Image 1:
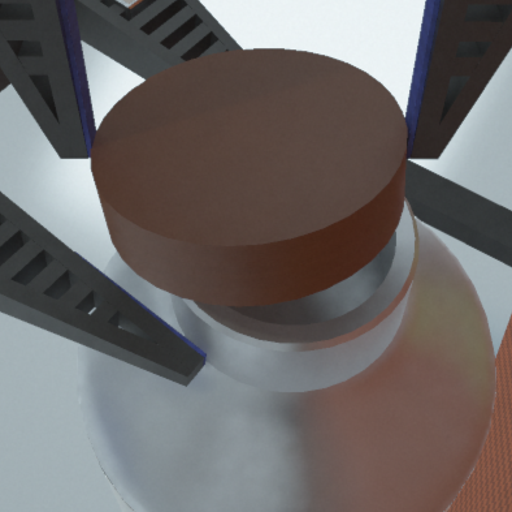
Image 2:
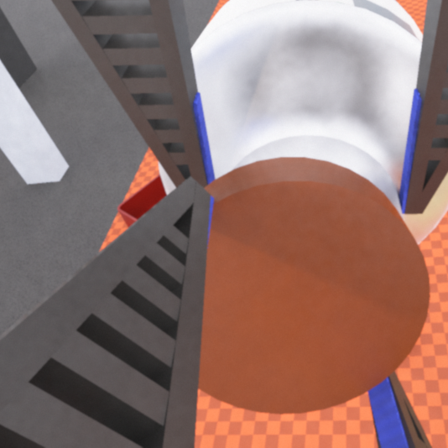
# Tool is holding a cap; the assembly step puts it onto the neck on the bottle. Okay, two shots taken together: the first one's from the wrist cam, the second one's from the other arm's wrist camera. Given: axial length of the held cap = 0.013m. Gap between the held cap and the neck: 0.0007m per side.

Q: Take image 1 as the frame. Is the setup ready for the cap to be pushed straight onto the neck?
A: Not yet. Swing the cap's rear end 5 degrees right and 11 degrees toward the camera, pivoting on its leading end. Shift the cap 6.4 mm right. Then guide it straight on.
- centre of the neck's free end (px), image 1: (290, 228)
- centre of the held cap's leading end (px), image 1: (254, 190)
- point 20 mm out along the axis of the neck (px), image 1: (293, 157)
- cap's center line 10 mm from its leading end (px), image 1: (248, 144)
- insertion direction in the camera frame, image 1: [0.01, 0.65, 0.76]
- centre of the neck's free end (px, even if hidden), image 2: (308, 259)
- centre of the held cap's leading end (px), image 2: (290, 273)
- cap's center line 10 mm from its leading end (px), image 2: (293, 301)
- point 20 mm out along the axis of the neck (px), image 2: (306, 327)
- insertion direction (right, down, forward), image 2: [0.02, -0.56, 0.83]
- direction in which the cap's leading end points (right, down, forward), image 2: [-0.09, -0.39, 0.91]
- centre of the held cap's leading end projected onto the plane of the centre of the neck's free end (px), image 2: (292, 240)
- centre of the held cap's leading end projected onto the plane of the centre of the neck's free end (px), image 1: (254, 226)
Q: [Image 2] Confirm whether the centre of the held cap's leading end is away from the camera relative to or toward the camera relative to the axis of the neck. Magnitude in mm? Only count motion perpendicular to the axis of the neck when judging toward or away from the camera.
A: 5.3 mm toward
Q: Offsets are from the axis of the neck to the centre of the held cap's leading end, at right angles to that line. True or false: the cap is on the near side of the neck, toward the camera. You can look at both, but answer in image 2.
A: True
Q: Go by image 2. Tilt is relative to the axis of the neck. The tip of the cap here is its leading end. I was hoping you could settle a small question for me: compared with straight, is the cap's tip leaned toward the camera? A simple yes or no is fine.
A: No
